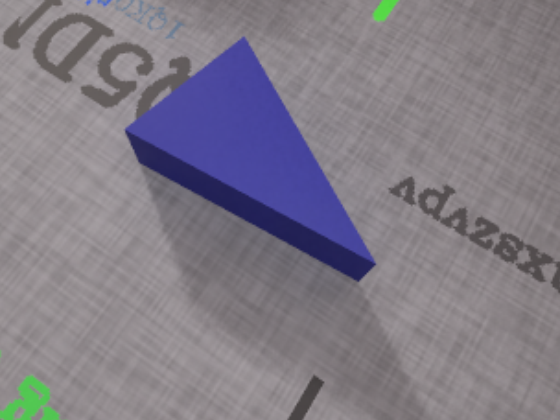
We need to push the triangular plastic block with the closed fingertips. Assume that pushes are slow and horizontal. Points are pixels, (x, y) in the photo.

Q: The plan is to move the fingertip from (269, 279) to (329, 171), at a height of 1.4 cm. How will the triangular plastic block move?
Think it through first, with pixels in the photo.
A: In the photo, it goes mostly up.
The center of mass is at (244, 154).
The push's line passes right of the center of mass.
Pushing up, right of the center of mass, turns it counterclockwise.
Answer: It slides, and turns counterclockwise by about 40° (seen from above).
